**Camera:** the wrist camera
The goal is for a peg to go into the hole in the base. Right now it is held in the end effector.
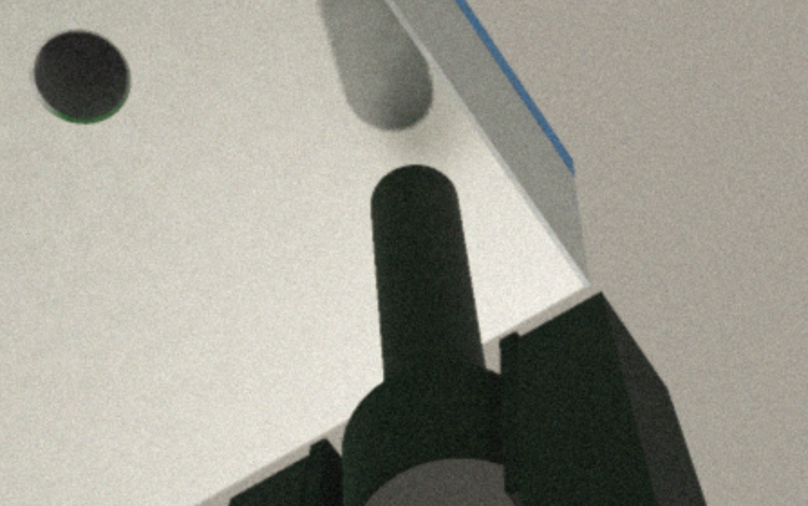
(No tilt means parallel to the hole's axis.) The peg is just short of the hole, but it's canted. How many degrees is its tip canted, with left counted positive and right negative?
+4°

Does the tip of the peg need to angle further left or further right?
Further right

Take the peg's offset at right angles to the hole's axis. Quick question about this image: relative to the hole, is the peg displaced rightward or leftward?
It's displaced rightward.

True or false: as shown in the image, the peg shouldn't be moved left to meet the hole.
False

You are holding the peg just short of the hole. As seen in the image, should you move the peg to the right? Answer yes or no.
No

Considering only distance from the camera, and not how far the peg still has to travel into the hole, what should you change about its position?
Move it closer to the camera

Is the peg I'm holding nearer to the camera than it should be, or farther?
It's farther than it should be.

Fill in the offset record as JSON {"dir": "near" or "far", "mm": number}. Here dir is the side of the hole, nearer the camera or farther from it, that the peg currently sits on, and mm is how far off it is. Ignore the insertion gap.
{"dir": "far", "mm": 3}
